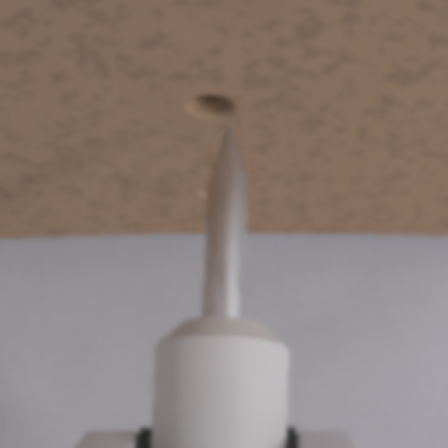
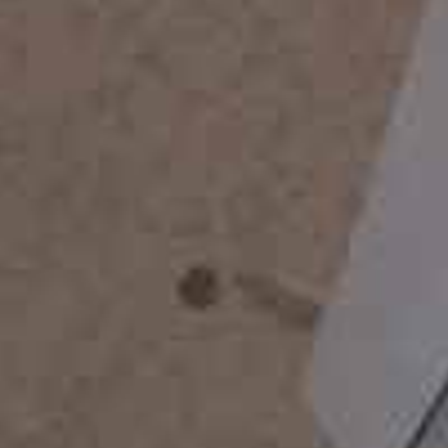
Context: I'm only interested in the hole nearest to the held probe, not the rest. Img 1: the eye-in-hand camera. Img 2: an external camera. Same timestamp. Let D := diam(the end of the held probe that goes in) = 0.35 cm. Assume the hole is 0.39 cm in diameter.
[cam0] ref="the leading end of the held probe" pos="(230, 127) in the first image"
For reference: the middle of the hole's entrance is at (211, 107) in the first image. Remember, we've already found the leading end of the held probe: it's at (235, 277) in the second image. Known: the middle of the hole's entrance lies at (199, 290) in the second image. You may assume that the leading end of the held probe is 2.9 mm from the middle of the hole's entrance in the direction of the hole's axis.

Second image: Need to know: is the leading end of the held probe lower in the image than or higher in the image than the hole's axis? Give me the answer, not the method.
Higher
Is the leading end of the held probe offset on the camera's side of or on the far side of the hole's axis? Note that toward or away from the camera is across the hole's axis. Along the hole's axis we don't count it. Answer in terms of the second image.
Far side
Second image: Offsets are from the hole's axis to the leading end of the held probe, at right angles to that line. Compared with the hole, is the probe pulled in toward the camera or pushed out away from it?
Pushed out
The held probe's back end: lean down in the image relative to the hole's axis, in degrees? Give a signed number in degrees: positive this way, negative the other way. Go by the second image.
+3.4
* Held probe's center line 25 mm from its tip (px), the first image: (219, 405)
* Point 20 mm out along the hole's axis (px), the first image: (207, 315)
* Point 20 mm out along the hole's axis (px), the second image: (332, 340)
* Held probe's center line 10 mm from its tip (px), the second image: (298, 307)
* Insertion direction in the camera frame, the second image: [-0.50, -0.23, 0.83]
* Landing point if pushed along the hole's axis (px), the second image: (216, 270)
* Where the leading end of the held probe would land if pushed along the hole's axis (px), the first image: (230, 98)
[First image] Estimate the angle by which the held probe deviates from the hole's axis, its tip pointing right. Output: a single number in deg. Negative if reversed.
+1.4
